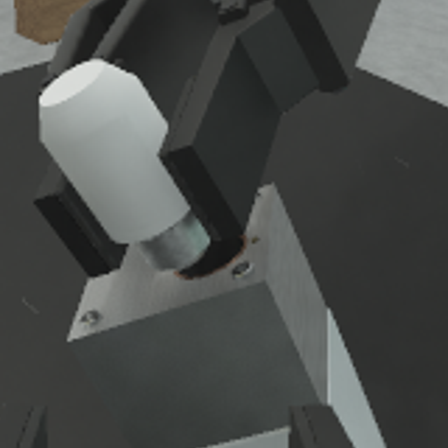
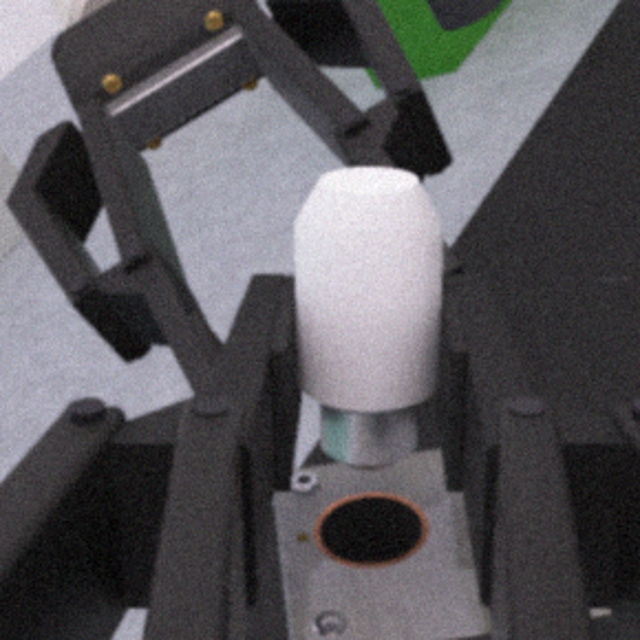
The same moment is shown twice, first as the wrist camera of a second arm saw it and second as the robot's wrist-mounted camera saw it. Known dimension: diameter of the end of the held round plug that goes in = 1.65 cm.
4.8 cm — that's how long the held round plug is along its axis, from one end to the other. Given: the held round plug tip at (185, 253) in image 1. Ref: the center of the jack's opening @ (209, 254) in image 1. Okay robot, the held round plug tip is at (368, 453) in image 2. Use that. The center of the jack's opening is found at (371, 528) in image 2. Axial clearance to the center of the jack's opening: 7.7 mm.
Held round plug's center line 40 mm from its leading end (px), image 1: (92, 113)
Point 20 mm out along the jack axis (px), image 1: (175, 183)
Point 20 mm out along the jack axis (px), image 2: (364, 429)
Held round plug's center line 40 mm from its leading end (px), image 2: (368, 229)
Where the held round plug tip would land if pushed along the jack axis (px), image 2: (370, 489)
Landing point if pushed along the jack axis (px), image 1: (199, 280)

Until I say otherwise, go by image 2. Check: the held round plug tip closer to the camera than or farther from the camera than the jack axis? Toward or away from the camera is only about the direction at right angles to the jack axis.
Farther

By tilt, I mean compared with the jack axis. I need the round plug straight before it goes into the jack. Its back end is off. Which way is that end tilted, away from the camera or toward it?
Away from the camera.

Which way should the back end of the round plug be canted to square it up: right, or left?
It should be canted left.

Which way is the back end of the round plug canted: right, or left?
It's canted right.

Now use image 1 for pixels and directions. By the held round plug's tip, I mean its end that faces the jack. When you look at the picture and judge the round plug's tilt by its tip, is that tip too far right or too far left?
The tip is too far right.

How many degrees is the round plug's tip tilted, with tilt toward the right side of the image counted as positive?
6°
